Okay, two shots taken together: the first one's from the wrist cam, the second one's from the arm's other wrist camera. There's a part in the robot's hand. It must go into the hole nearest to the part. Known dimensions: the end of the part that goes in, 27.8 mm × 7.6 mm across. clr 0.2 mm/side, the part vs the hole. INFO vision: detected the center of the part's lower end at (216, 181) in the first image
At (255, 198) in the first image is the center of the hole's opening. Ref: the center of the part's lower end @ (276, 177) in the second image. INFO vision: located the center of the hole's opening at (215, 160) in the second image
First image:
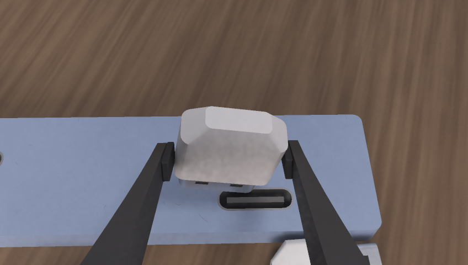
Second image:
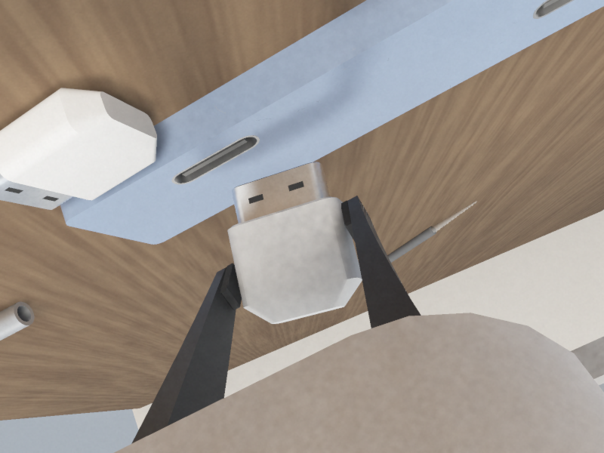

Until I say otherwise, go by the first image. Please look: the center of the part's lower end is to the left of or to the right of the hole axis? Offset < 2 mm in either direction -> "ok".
Left
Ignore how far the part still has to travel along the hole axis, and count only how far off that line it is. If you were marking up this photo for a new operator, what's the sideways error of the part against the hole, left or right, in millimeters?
Left, 14.8 mm
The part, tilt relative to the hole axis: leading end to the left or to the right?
Left
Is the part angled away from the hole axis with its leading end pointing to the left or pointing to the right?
Left
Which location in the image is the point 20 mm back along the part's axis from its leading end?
(226, 154)
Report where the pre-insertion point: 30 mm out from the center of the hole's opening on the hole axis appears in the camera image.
(260, 161)
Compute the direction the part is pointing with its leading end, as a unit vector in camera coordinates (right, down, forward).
[-0.19, 0.53, 0.82]
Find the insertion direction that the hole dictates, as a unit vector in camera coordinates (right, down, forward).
[-0.01, 0.53, 0.85]
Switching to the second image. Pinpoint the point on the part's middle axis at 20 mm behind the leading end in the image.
(291, 243)
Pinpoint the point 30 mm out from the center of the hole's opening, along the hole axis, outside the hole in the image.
(251, 250)
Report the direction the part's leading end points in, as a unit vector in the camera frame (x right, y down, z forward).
[-0.23, -0.95, 0.22]
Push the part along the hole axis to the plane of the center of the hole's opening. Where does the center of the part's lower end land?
(258, 137)
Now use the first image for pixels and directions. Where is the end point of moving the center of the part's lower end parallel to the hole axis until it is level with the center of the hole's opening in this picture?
(217, 197)
